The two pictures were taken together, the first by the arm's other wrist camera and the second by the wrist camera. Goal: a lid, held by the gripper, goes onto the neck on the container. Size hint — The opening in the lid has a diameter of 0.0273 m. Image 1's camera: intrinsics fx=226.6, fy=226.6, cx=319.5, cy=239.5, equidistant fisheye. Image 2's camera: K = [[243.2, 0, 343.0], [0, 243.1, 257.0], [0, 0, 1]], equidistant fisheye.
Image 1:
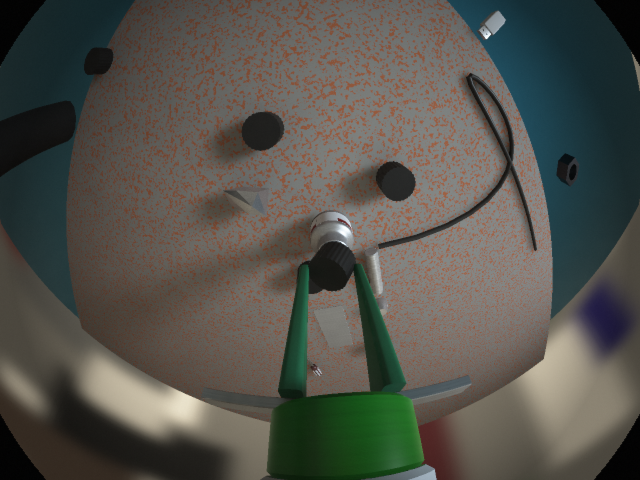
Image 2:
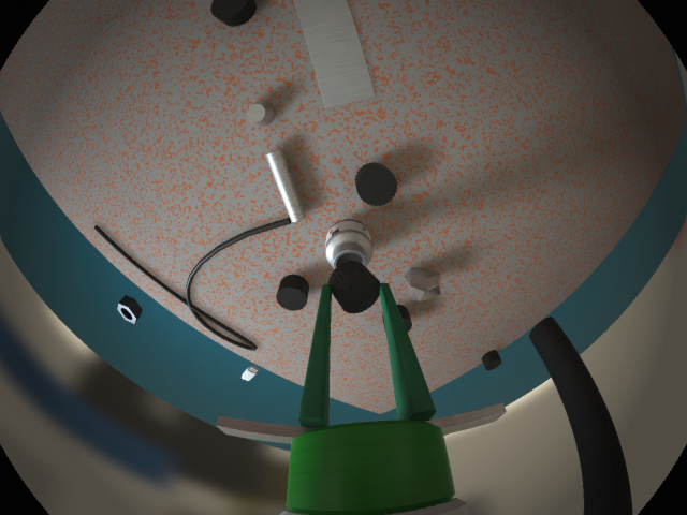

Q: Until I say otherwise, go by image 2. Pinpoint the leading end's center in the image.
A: (347, 279)
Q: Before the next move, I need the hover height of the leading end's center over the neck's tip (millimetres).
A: 13.0 mm
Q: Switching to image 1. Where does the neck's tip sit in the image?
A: (333, 253)
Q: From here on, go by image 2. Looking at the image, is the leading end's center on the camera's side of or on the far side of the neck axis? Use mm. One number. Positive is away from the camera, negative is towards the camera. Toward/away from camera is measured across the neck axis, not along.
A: 4.0
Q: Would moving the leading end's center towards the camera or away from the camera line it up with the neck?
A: Towards
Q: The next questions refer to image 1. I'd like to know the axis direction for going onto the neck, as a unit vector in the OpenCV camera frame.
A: [-0.01, -0.54, 0.84]
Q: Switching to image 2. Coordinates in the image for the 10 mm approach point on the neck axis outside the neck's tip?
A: (350, 272)
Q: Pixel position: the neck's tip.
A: (350, 264)
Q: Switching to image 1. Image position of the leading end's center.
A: (337, 258)
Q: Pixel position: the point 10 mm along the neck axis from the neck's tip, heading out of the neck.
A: (334, 260)
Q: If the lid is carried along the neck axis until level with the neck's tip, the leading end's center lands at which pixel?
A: (336, 249)
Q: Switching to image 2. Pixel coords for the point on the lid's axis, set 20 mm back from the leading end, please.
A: (360, 294)
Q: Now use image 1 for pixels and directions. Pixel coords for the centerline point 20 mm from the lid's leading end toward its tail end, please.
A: (327, 273)
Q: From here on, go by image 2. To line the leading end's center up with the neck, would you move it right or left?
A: Right
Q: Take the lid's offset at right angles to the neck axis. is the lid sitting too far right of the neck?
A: no
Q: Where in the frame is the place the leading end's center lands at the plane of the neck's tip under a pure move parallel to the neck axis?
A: (347, 269)
